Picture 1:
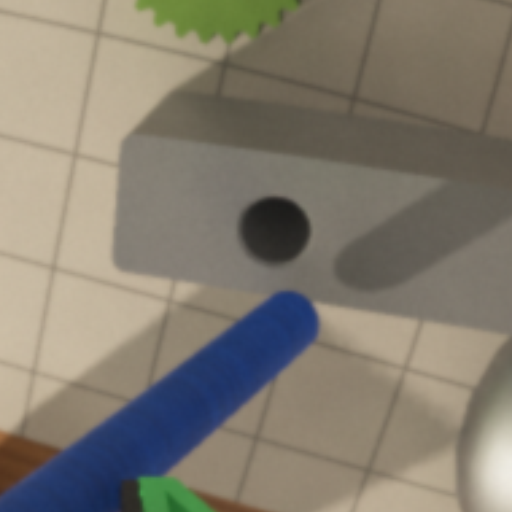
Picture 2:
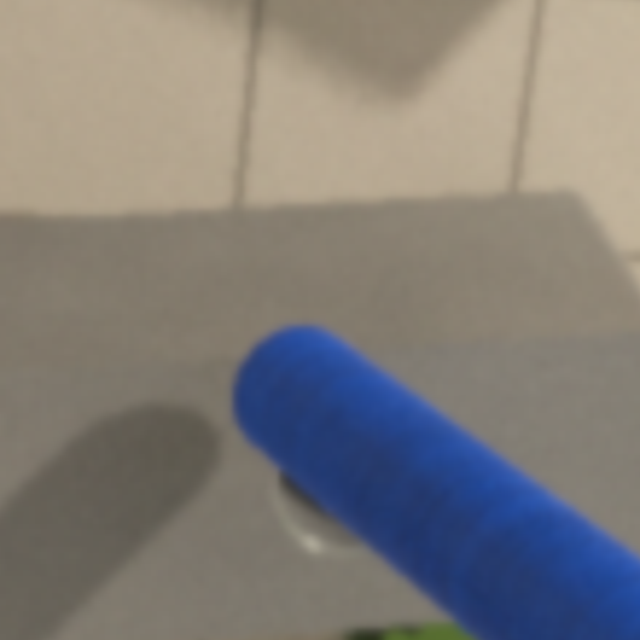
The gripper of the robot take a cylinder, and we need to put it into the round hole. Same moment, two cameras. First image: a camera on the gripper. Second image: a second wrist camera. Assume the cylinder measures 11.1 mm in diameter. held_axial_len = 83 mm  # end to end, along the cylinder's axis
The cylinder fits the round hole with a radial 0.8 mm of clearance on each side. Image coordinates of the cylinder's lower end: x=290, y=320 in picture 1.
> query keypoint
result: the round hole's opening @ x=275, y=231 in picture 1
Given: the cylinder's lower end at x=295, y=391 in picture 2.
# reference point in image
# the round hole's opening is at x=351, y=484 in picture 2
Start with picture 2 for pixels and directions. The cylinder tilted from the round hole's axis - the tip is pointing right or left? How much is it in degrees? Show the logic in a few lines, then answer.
Tip at x=295, y=391
30 mm back along its center line: x=465, y=527
If it were straight, that would be at x=332, y=554
The difference has a component of 136.0 px right
At about 14.28 px/mm, that's 136.0 / 14.28 = 9.5 mm
Its tail end leans asin(9.5 / 30) = 18° that way, so its tip points left
So: Left, 18 degrees
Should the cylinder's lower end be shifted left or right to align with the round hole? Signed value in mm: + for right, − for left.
+2.8
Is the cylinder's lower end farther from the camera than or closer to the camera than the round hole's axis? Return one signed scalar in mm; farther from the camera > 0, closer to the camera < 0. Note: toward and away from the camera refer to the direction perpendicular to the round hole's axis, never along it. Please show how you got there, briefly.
Picture 2: tip at x=295, y=391, round hole at x=351, y=484
Picture 1: tip at x=290, y=320, round hole at x=275, y=231
Let g be the gap along the axis, d the offset away from picture 2's camera, and s the offset to the right in picture 2
s ≈ -2.8 mm
In picture 2 it looks -8.4 mm out along the axis: 0.43 g + 0.91 d + 0.01 s = -8.4
In picture 1 it looks 14.0 mm out along the axis: 0.33 g - 0.89 d + 0.32 s = 14.0
Solving: g = 8.9 mm, d = -13.4 mm
So: -13.4
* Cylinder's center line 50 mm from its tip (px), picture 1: x=145, y=439
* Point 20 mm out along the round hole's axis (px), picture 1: x=263, y=269
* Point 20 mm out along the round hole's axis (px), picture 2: x=379, y=588
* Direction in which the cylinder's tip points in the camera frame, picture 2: [-0.58, -0.32, 0.75]
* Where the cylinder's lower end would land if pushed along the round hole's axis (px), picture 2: x=286, y=350
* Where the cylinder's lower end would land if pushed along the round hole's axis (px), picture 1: x=295, y=301
